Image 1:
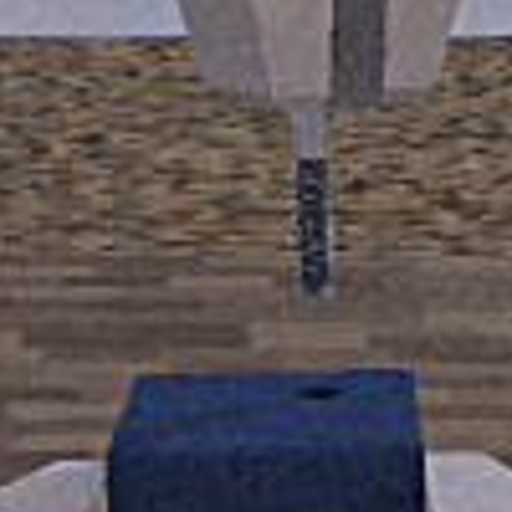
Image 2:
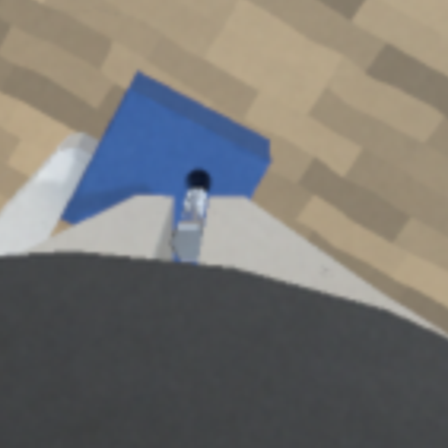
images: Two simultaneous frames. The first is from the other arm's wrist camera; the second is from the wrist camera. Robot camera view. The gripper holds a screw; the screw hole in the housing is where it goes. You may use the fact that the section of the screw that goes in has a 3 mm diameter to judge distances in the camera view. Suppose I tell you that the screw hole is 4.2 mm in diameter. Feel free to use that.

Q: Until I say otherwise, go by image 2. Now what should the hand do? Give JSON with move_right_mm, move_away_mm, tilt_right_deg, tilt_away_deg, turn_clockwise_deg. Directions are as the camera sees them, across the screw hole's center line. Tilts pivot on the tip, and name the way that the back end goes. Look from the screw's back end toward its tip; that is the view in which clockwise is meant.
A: {"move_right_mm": 0.0, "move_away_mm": 0.0, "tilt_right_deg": 0, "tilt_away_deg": 0, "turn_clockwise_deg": 0}
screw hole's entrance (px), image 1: (317, 392)
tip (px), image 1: (314, 289)
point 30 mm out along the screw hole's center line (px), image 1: (308, 32)
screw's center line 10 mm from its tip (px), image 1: (312, 170)
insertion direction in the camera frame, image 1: [0.02, 0.97, 0.25]
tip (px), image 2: (196, 198)
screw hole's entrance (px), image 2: (198, 182)
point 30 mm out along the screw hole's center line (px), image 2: (189, 243)
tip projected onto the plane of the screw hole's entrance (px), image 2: (198, 182)
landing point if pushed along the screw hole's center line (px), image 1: (317, 392)
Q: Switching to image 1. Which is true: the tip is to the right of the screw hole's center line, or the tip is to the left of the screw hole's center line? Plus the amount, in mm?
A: 0.0 mm
